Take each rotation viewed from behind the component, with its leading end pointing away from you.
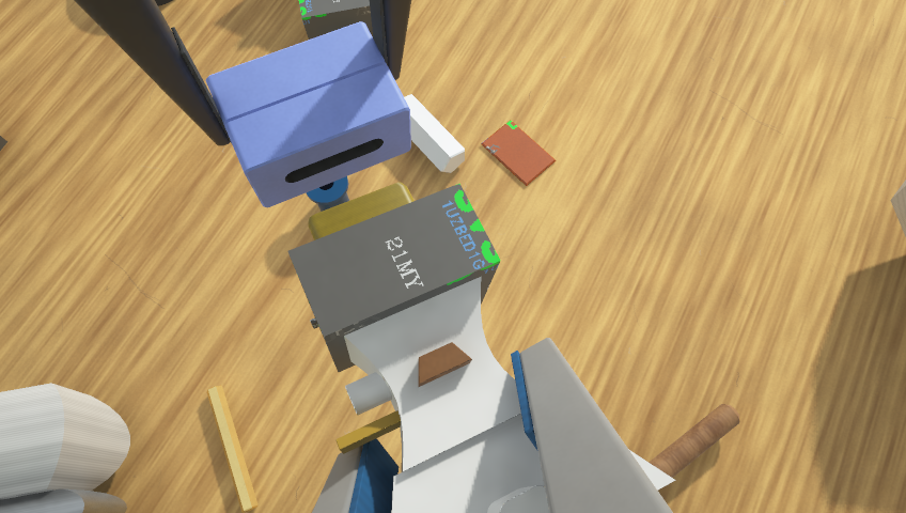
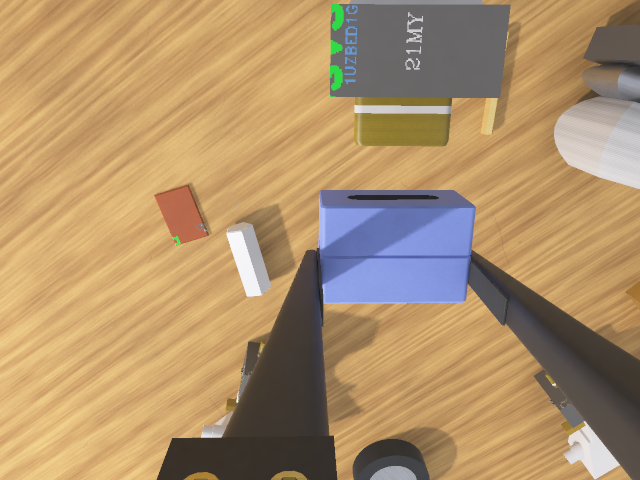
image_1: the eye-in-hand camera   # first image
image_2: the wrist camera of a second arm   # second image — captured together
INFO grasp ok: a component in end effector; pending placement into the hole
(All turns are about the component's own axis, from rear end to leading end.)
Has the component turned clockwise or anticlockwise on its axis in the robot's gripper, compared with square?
Clockwise
